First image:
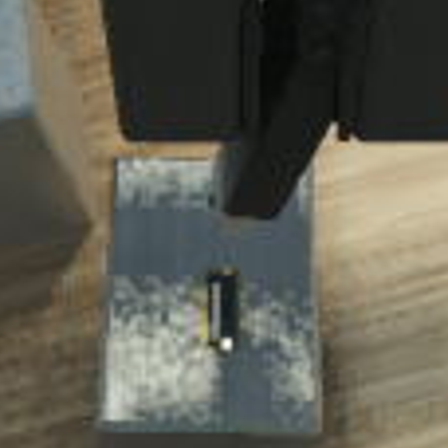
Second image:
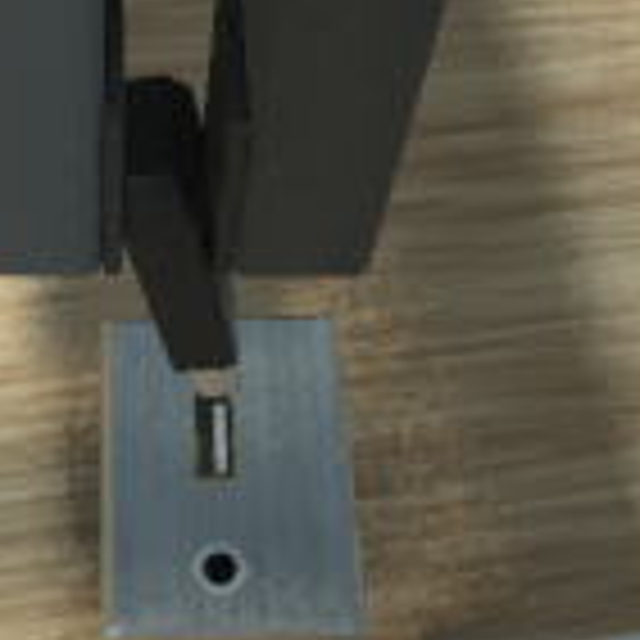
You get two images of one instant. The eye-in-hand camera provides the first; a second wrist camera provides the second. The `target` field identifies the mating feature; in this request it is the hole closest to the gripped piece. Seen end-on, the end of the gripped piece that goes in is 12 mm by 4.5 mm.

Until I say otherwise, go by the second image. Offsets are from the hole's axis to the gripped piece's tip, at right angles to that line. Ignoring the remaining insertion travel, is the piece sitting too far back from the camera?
No.

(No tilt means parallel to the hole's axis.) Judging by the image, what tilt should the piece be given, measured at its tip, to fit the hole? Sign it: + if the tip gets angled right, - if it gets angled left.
-10°

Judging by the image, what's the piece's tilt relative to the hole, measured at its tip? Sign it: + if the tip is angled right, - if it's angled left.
10°

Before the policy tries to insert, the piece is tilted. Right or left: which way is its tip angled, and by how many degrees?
Right, 10 degrees
